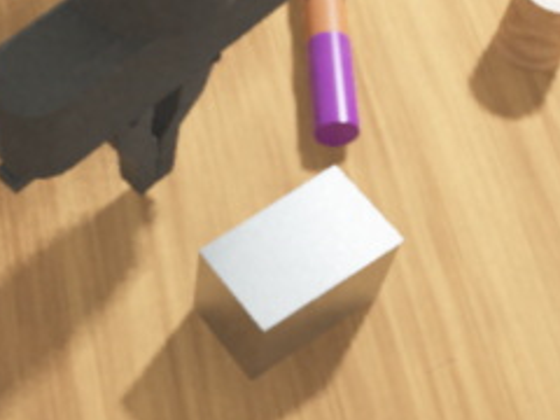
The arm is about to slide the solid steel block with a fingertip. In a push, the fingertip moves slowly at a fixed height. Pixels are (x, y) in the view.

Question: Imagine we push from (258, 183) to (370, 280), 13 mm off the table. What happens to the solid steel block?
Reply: It slides, and turns clockwise by about 55° (seen from above).
